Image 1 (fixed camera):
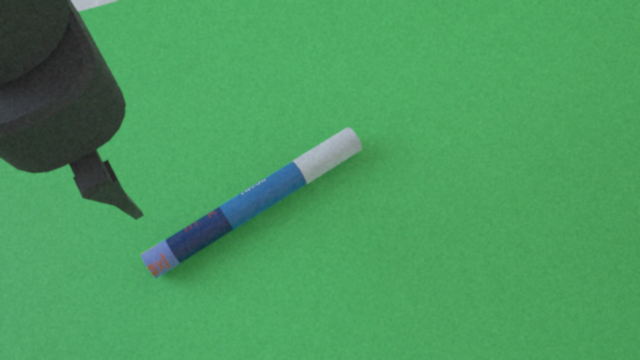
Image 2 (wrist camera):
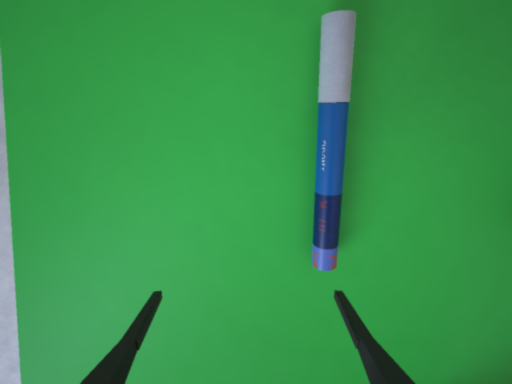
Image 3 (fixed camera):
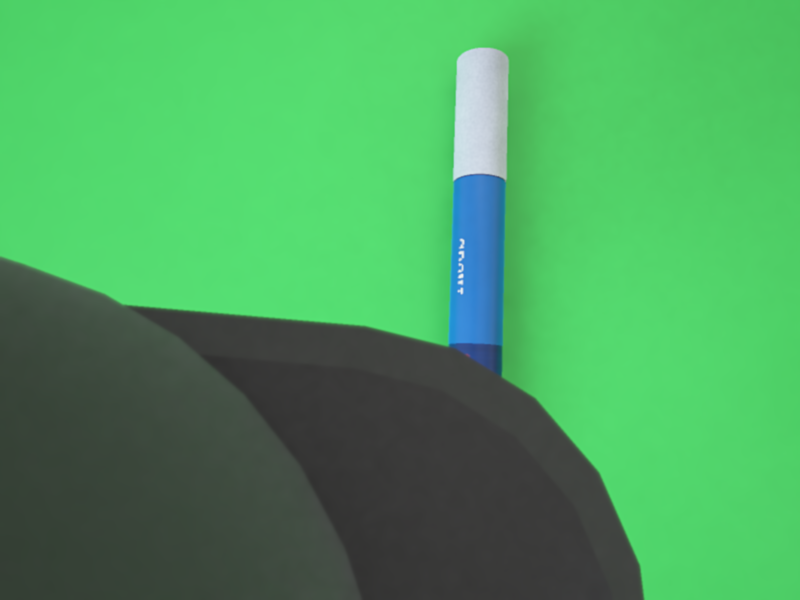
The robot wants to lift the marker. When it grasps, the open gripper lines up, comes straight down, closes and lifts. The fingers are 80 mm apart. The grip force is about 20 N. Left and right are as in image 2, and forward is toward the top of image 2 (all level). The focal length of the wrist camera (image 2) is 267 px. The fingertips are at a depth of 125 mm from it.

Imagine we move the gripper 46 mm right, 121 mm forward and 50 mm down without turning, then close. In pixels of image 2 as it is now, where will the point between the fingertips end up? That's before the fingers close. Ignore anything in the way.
(338, 25)

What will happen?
It's held firmly, and lifts cleanly.

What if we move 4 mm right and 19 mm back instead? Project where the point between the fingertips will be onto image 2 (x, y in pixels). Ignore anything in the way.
(257, 325)

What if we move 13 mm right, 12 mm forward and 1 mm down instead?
(278, 270)

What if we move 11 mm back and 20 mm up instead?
(248, 348)

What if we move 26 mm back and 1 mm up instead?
(249, 338)

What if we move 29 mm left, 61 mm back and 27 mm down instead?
(203, 345)

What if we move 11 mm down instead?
(248, 278)

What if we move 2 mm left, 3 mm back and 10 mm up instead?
(243, 315)
